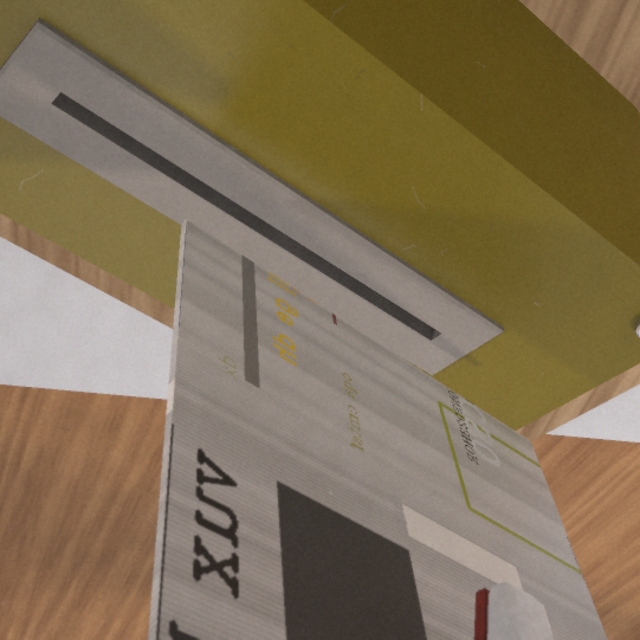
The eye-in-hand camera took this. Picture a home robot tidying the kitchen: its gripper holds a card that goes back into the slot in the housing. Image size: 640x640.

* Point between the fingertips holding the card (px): [460, 616]
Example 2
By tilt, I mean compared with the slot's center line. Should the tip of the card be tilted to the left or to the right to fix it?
The tip should be tilted to the right.
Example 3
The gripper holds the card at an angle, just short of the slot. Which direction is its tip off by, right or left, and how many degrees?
Left, 8 degrees
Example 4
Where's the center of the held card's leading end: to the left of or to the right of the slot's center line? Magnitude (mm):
13.9 mm right
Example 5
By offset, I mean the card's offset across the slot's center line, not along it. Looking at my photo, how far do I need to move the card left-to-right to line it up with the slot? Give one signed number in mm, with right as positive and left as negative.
-13.9 mm
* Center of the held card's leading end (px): [373, 343]
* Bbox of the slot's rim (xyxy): [53, 93, 440, 339]
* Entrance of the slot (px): [268, 231]
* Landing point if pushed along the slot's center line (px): [377, 290]
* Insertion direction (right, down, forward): [0.02, -0.74, 0.68]
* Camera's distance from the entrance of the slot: 12.0 cm
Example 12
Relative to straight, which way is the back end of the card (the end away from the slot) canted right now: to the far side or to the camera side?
Camera side
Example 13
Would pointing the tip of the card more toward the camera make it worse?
No
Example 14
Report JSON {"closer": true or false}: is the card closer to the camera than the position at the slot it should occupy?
{"closer": false}
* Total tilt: 19°
